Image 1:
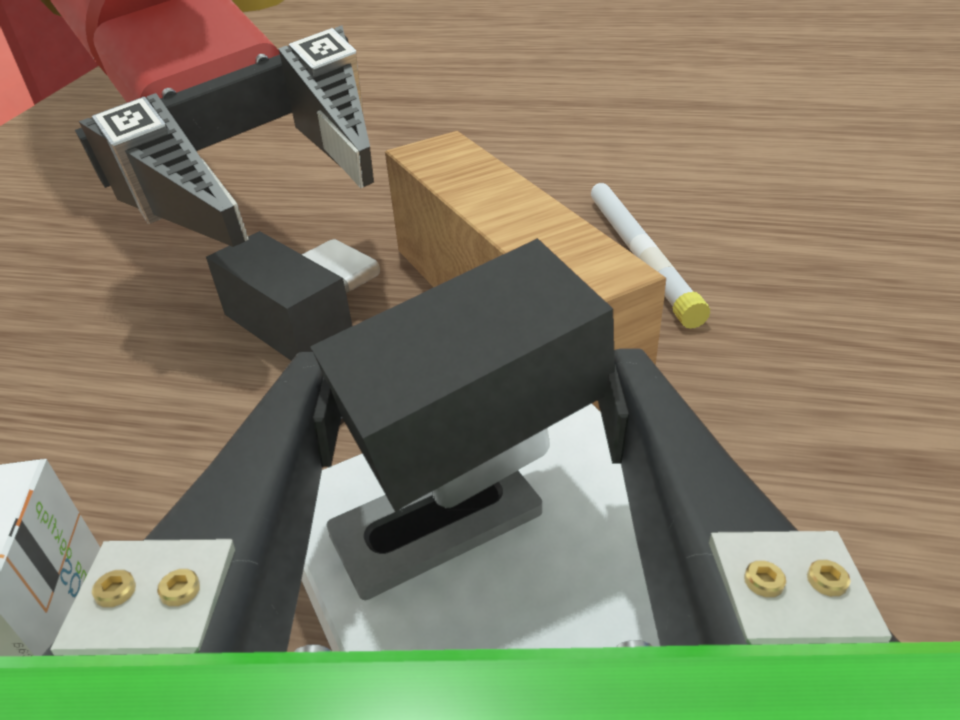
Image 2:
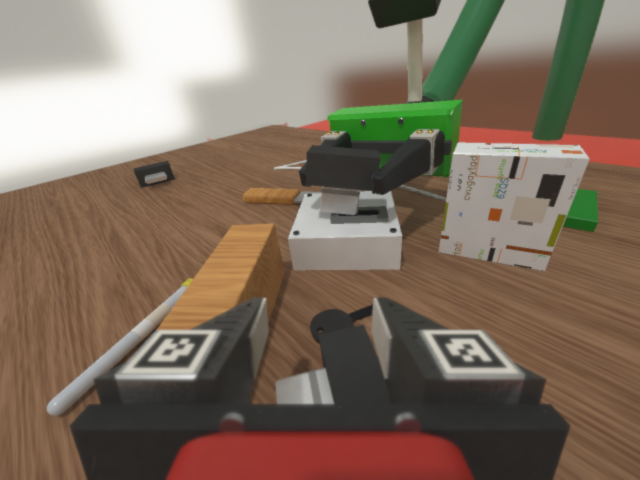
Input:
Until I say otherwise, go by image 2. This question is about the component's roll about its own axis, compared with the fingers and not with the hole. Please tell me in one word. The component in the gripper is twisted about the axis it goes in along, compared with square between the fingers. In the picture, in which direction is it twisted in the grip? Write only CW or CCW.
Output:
CCW
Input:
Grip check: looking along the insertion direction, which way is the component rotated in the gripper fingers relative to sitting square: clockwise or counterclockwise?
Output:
Counterclockwise
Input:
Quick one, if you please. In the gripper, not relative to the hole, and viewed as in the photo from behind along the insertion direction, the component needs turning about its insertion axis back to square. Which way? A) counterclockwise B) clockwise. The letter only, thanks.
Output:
B
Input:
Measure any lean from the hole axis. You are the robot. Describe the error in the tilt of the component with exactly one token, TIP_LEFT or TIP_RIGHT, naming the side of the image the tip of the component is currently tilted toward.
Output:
TIP_LEFT
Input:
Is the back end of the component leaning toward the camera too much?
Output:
No
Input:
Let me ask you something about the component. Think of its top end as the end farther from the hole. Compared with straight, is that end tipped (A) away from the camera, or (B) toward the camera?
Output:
A
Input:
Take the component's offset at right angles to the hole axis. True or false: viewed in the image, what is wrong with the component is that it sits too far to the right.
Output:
False
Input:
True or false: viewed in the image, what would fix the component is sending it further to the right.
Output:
True
